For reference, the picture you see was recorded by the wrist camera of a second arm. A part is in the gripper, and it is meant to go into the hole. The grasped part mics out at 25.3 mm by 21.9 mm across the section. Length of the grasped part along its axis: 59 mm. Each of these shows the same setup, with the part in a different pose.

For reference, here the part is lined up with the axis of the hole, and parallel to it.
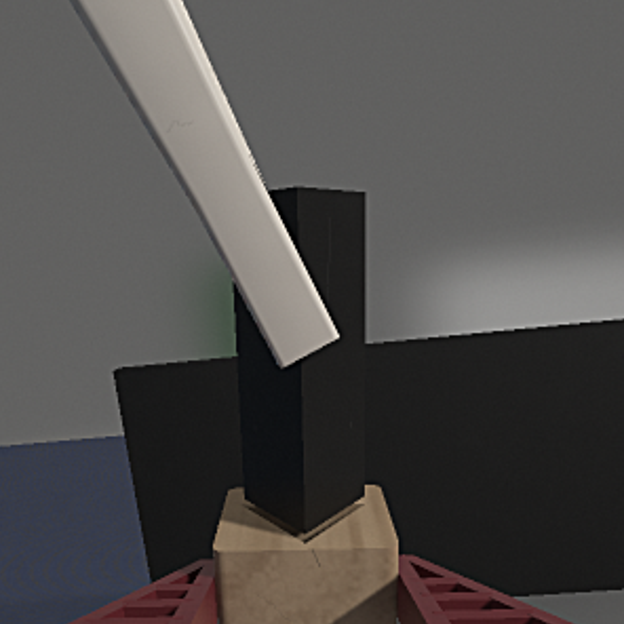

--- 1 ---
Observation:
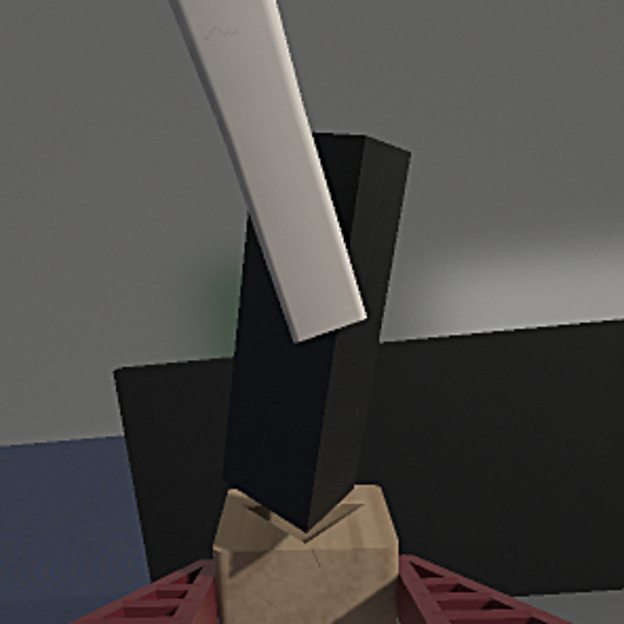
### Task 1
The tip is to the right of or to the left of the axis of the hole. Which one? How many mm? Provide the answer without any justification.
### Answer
Left, 1.9 mm
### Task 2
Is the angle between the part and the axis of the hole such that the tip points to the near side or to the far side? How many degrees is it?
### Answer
Far side, 4 deg
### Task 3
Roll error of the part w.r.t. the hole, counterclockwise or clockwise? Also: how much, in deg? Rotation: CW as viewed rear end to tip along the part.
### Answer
Counterclockwise, 9 deg
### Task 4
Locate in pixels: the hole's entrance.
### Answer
(304, 514)
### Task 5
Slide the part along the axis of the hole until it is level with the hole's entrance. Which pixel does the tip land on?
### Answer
(295, 541)
